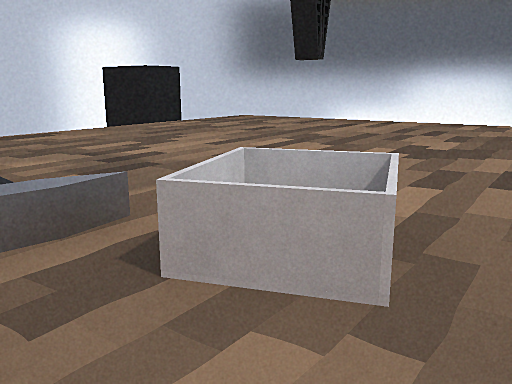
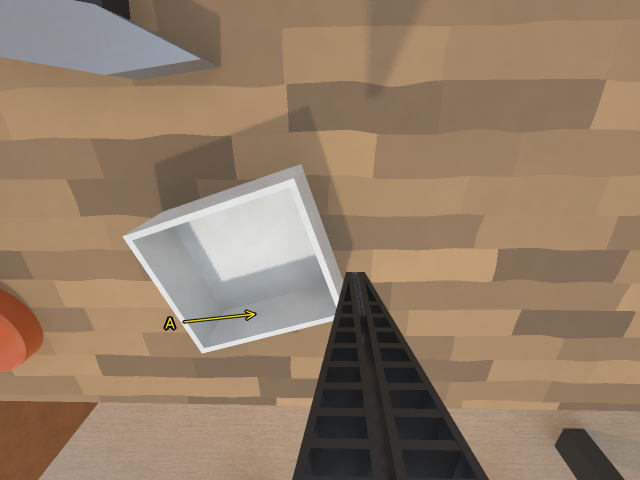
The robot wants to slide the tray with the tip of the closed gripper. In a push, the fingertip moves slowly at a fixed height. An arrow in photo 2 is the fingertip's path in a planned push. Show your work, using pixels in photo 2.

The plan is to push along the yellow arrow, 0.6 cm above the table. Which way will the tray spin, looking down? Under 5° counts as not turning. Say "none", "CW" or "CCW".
Center of mass: (251, 258)
Path: (184, 321) to (254, 314)
Looking along the push, its line passes 5.8 cm right of the center of mass.
Pushing on the right turns it counterclockwise.
Answer: CCW
